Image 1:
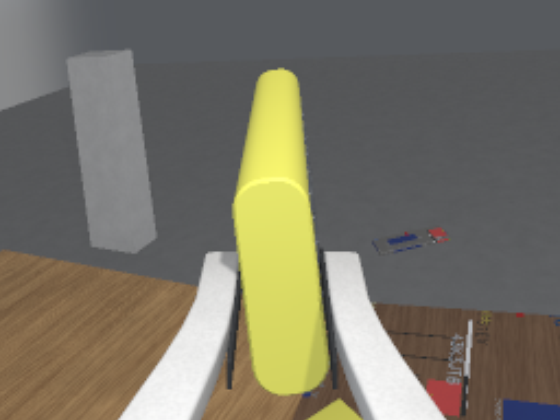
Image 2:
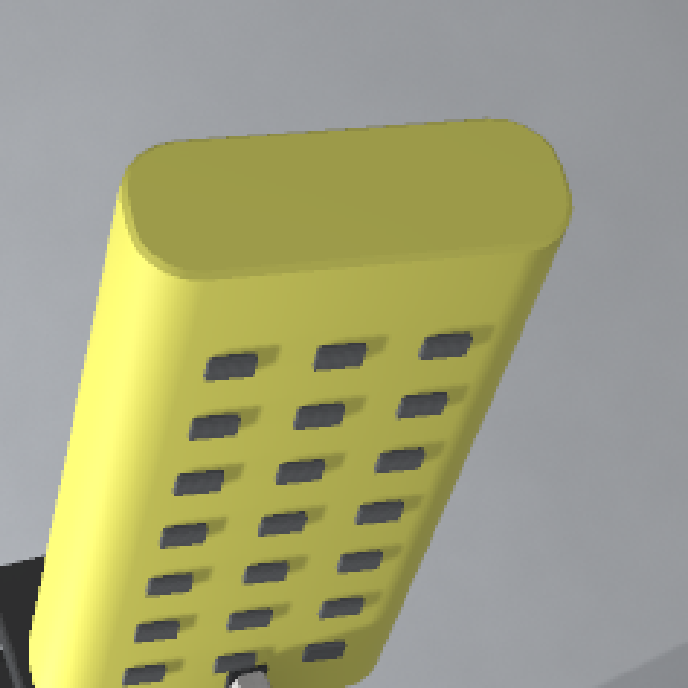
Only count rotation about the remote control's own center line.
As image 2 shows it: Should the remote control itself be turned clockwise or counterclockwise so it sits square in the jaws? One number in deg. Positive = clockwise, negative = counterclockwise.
-7

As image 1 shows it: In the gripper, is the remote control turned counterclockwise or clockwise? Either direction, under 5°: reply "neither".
counterclockwise

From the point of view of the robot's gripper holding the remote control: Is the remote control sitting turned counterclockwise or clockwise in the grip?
counterclockwise

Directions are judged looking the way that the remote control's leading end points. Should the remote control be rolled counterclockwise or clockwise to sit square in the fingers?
clockwise
